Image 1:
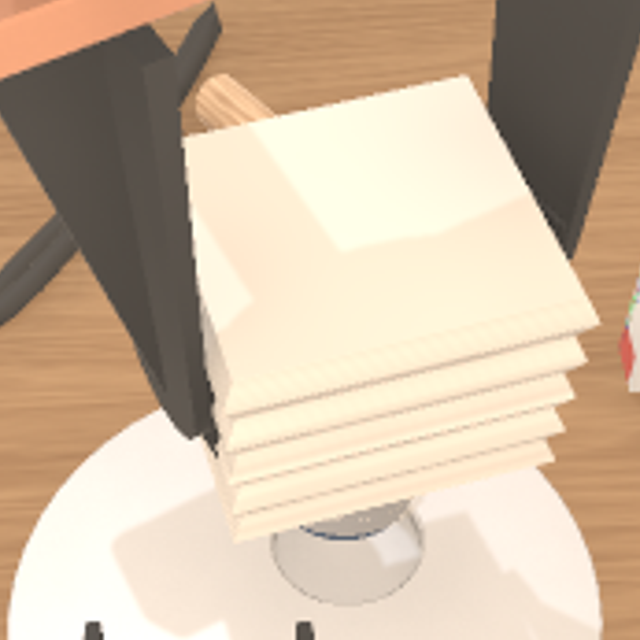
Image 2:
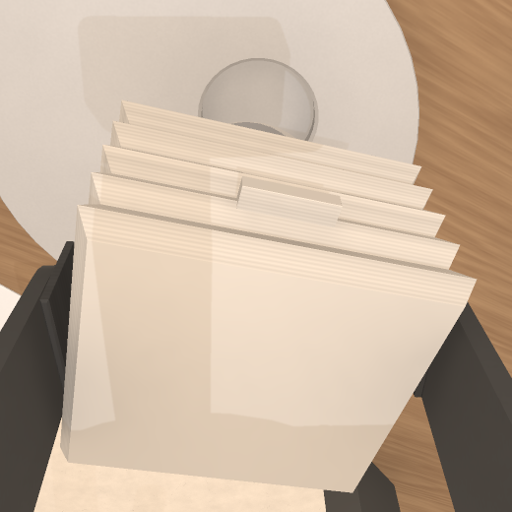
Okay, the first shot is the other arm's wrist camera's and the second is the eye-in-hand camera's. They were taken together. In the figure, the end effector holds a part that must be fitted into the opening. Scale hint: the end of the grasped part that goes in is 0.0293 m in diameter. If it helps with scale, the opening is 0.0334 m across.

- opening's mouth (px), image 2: (258, 118)
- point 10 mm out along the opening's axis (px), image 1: (347, 513)
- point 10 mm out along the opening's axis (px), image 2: (259, 132)
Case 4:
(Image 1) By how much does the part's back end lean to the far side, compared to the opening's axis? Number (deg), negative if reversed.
-2
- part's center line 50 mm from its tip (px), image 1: (352, 313)
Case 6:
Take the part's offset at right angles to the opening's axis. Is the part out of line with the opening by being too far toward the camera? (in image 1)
Yes
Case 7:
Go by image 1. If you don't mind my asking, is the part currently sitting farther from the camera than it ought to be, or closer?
closer
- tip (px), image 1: (343, 483)
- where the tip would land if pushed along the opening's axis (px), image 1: (342, 556)
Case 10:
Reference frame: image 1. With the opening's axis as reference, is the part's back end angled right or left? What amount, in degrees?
right, 1°
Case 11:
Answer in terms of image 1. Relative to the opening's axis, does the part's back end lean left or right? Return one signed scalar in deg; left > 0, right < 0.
-1
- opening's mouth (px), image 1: (347, 538)
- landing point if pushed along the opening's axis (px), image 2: (246, 130)
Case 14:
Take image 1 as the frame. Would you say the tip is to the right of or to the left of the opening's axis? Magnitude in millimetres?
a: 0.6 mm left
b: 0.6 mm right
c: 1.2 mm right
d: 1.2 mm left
d
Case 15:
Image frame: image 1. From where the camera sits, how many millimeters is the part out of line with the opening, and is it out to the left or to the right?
1.2 mm, to the left
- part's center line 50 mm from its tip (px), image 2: (246, 303)
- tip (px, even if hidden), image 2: (246, 172)
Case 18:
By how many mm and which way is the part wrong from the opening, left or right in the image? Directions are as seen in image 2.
3.7 mm left
